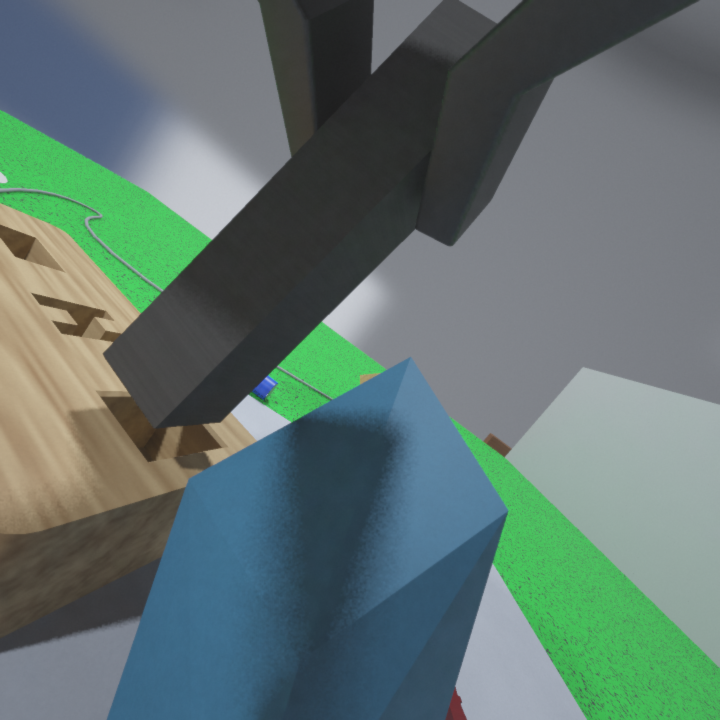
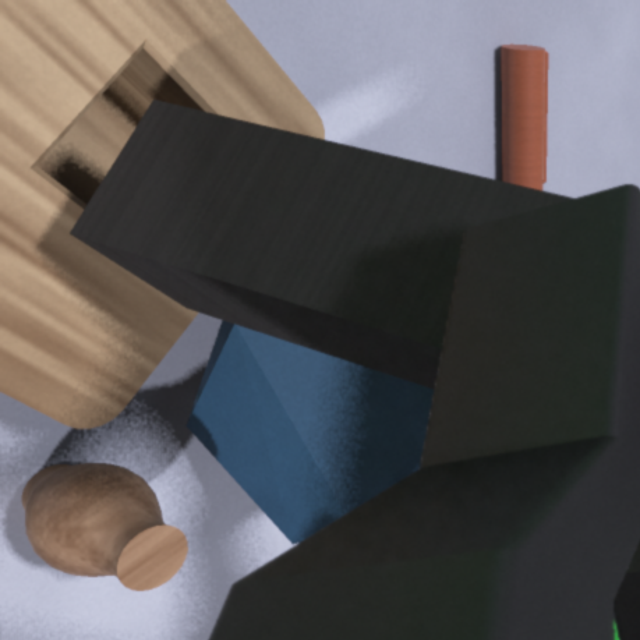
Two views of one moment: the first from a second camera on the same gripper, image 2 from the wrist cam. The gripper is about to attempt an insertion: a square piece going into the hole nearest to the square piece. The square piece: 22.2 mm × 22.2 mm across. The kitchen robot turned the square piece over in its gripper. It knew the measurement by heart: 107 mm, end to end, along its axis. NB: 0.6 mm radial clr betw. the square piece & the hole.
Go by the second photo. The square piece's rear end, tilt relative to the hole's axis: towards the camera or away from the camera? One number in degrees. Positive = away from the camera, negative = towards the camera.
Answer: 8
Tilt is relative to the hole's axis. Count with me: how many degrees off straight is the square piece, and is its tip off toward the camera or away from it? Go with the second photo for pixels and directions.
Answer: 8 degrees, toward the camera.
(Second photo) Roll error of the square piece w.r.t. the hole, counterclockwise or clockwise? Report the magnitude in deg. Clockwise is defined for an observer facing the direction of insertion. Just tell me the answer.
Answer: counterclockwise, 5°
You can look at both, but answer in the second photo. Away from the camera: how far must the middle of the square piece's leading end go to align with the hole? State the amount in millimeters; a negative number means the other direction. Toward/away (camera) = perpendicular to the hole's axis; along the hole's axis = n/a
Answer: 2.5
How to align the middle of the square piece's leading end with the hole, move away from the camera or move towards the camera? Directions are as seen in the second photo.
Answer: away
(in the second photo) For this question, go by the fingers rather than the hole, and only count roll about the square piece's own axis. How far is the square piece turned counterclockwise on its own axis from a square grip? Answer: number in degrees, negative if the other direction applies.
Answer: 1
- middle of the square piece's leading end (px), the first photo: [165, 393]
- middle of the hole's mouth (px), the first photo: [167, 421]
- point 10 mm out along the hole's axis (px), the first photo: [187, 392]
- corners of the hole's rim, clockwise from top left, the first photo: [101, 393], [180, 394], [224, 445], [150, 459]
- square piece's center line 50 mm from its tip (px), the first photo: [307, 249]
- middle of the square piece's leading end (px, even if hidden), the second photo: [167, 208]
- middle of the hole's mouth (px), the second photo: [157, 162]
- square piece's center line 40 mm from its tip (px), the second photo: [385, 270]
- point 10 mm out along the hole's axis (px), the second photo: [196, 175]
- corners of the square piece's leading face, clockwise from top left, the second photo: [150, 106], [245, 190], [182, 300], [72, 230]
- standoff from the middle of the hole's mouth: 9.5 mm
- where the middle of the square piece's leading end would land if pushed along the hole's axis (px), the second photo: [130, 195]
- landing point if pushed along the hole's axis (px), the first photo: [144, 423]
